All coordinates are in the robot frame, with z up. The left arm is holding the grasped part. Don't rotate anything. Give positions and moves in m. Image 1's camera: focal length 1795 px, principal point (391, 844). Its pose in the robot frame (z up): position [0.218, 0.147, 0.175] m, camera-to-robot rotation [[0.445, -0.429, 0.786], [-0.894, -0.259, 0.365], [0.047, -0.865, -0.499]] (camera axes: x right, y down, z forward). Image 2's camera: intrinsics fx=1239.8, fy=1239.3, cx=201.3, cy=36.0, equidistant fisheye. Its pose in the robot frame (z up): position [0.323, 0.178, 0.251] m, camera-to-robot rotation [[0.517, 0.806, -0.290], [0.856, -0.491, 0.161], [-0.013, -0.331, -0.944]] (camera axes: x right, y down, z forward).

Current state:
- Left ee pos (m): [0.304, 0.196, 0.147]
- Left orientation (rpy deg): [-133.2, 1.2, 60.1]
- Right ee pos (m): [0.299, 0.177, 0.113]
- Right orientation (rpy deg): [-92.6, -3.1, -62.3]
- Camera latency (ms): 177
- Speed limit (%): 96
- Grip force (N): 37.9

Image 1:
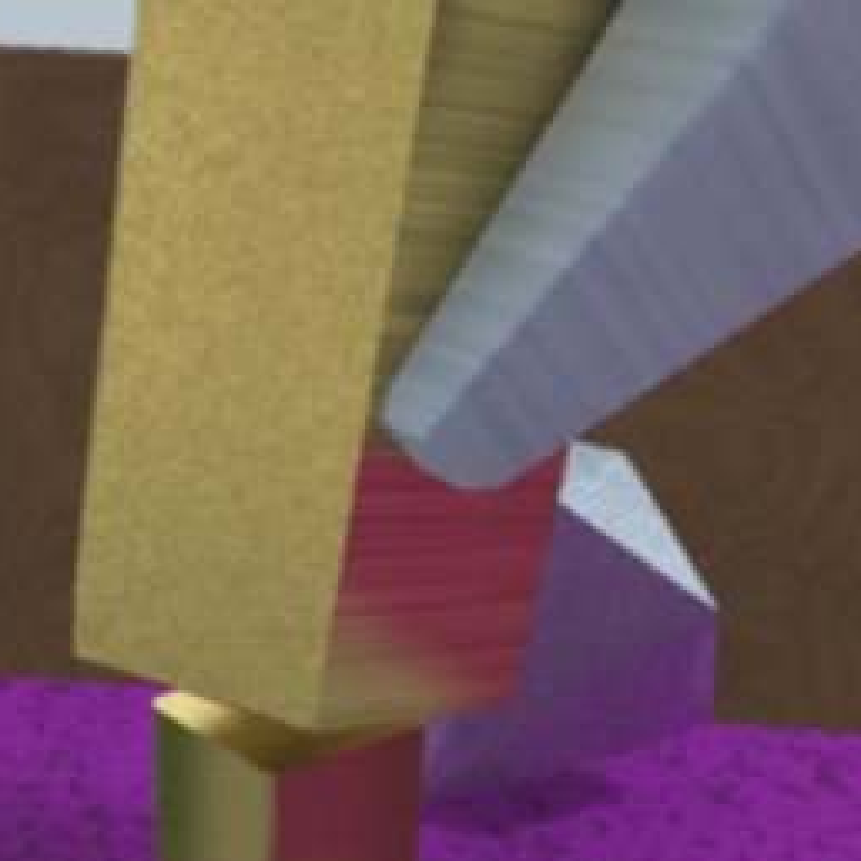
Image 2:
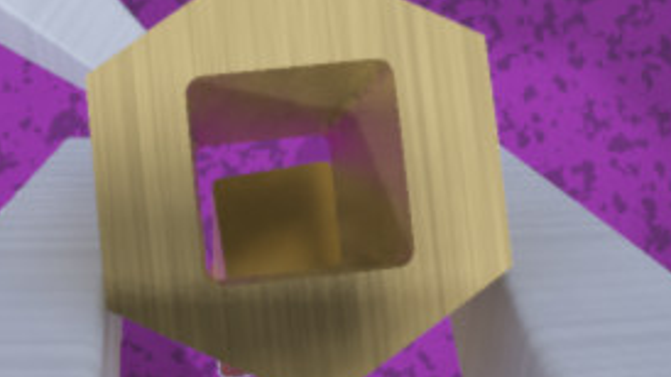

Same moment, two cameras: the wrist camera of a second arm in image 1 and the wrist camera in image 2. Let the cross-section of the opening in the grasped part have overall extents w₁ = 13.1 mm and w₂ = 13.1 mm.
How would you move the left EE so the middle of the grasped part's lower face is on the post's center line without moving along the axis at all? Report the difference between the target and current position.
[0.002, 0.001, 0.000]
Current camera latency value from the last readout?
177 ms
